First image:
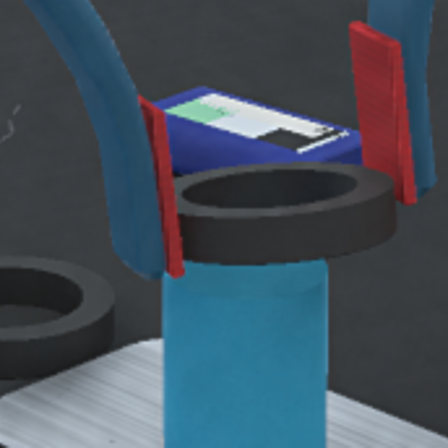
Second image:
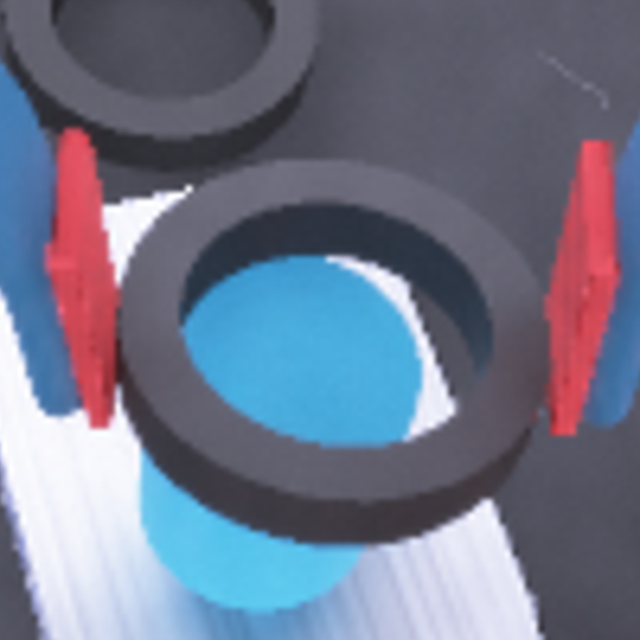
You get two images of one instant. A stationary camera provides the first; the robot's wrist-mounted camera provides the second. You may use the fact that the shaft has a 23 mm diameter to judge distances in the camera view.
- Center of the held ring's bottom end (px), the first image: (273, 235)
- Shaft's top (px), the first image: (244, 267)
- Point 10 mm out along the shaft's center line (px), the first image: (244, 199)
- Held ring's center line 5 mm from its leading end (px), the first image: (270, 199)
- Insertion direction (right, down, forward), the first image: [0.02, 0.97, 0.23]
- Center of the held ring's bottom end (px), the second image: (327, 369)
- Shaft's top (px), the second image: (286, 365)
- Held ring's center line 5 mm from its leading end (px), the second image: (335, 330)
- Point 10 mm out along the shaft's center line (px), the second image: (300, 304)
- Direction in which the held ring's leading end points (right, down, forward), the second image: [-0.13, 0.60, 0.79]
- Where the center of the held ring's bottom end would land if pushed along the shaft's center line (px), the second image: (319, 400)
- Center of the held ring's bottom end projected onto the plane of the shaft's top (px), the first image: (273, 271)

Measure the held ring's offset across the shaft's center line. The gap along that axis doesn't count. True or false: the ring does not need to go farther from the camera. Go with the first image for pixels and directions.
False

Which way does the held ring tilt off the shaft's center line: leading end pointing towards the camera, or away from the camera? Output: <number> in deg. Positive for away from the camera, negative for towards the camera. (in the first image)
-8

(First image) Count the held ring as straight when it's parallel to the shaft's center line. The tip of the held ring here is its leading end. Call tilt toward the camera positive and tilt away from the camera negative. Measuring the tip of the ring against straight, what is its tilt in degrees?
+8°

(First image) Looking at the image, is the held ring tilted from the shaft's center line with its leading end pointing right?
Yes

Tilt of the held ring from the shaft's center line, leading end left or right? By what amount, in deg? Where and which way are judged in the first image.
Right, 5°
